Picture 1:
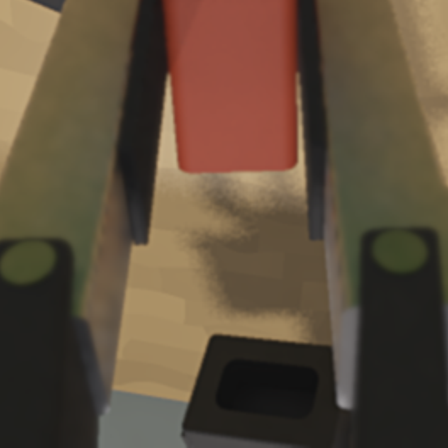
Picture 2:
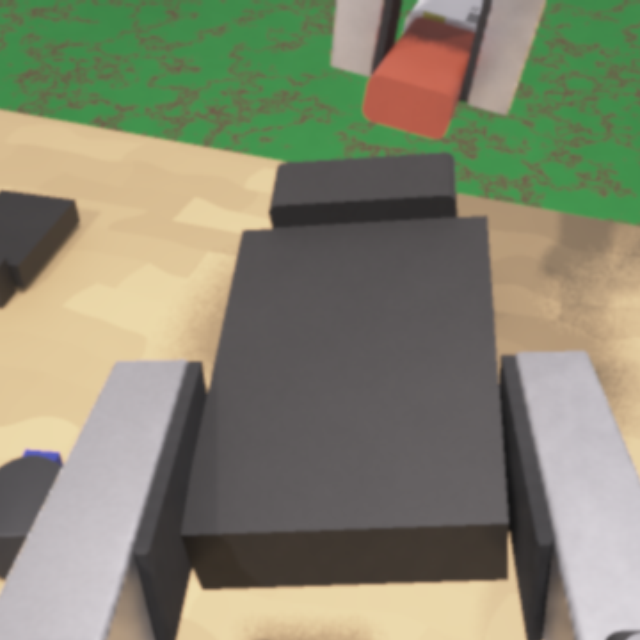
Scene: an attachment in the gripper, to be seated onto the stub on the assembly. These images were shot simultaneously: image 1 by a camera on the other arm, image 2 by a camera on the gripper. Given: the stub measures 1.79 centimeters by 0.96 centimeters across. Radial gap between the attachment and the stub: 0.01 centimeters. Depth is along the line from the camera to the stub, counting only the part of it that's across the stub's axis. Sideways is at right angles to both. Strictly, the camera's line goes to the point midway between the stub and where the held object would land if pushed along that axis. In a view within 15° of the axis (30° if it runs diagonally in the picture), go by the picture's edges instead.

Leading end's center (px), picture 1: (266, 388)
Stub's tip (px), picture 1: (238, 152)
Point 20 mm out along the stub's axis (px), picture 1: (243, 254)
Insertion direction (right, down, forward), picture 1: [-0.02, -0.87, -0.49]
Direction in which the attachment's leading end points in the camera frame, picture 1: [-0.21, -0.74, -0.63]
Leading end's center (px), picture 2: (371, 208)
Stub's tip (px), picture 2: (407, 107)
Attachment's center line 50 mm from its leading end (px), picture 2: (355, 445)
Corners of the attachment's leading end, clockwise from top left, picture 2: (275, 162), (454, 150), (459, 251), (296, 261)
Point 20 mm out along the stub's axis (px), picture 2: (388, 139)
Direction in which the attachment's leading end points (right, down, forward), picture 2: [0.01, -0.75, 0.66]
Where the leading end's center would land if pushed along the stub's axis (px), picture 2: (421, 112)
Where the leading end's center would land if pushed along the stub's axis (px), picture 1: (258, 151)

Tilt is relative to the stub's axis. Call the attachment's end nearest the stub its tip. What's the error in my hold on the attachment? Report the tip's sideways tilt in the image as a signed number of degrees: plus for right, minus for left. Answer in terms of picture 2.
-14°

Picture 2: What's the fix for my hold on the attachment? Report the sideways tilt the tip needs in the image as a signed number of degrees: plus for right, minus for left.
14°

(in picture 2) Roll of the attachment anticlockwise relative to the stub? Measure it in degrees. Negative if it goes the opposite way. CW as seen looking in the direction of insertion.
16

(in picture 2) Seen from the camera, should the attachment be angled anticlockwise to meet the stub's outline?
No

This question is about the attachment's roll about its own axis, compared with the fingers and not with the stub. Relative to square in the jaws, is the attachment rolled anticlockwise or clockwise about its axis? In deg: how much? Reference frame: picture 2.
Anticlockwise, 4 degrees

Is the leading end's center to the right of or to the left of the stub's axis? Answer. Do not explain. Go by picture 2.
Right

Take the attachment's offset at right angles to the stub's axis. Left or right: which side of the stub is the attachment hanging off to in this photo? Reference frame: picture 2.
right

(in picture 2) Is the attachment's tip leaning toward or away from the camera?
It's leaning toward the camera.
